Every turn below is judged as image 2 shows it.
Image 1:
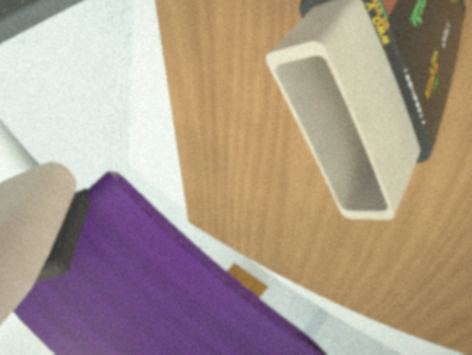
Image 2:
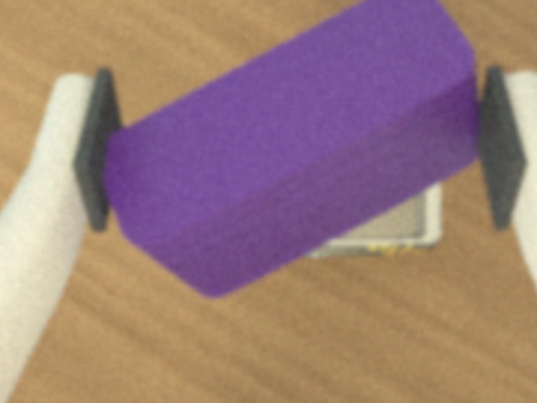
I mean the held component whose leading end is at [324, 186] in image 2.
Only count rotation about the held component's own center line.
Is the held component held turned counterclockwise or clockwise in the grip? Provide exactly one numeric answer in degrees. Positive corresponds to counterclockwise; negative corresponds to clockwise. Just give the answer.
24
